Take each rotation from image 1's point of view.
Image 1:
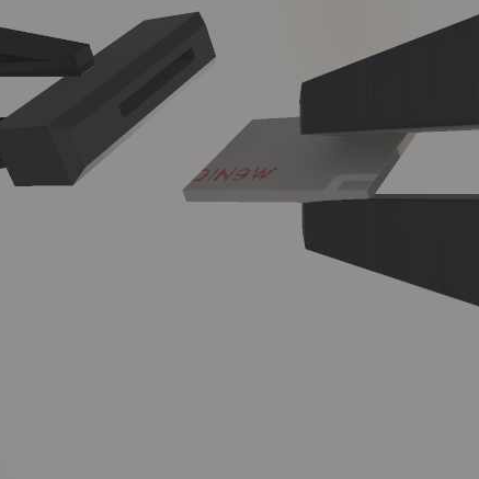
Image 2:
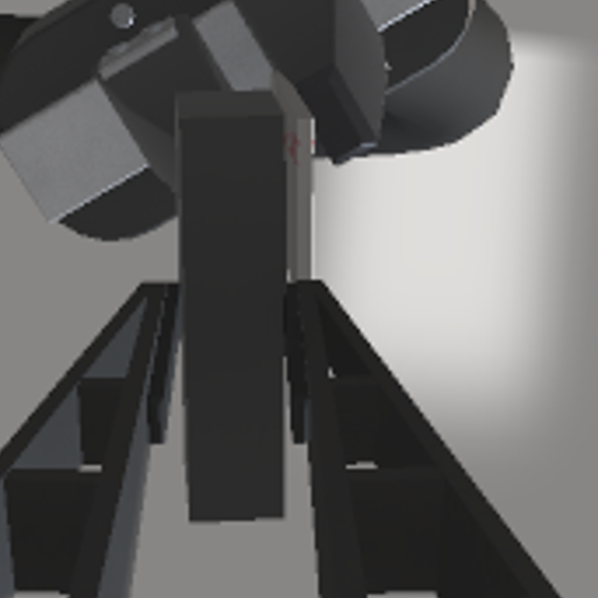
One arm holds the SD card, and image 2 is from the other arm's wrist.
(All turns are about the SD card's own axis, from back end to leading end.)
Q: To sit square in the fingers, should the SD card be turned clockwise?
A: yes
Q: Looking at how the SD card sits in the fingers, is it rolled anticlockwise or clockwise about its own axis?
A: anticlockwise
